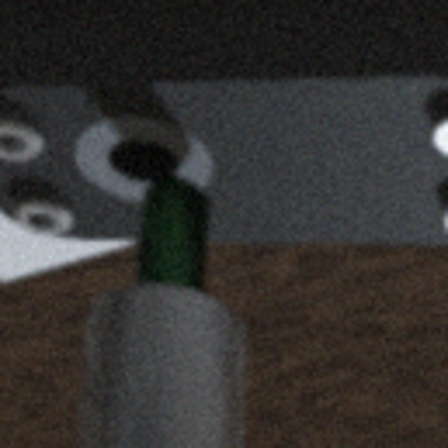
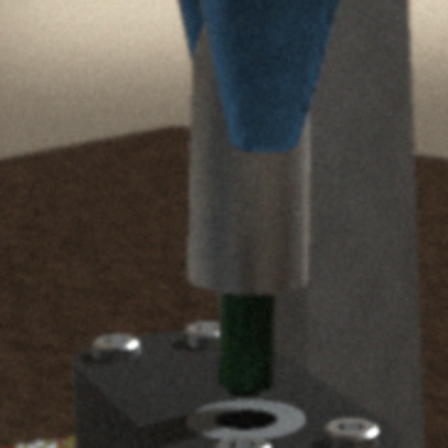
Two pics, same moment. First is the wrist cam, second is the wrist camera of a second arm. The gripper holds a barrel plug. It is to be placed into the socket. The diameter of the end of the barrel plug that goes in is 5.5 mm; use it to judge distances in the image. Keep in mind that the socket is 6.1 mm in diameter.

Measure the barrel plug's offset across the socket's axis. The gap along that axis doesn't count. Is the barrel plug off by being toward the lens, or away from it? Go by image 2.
Away from the lens, 3.0 mm.

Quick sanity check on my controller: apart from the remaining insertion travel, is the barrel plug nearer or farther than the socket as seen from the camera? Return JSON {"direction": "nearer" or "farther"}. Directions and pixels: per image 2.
{"direction": "farther"}

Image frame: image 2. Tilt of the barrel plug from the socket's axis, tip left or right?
Left

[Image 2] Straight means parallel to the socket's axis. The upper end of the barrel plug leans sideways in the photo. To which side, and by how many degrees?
Right, 3°

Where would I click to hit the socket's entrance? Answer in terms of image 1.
(143, 160)

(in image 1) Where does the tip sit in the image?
(177, 188)

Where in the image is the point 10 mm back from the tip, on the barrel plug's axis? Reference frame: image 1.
(168, 311)

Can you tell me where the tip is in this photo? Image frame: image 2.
(245, 391)

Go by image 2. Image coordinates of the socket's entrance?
(246, 420)

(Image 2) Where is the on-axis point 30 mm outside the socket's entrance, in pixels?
(235, 110)

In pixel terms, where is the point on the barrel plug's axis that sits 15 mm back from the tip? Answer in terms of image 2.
(248, 238)

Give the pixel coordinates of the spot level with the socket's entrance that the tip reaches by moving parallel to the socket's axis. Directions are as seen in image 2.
(246, 409)

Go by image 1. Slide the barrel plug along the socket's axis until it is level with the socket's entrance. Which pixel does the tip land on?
(178, 169)

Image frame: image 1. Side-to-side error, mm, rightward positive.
3.0 mm

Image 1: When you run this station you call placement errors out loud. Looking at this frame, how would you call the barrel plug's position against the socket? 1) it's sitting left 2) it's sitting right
2
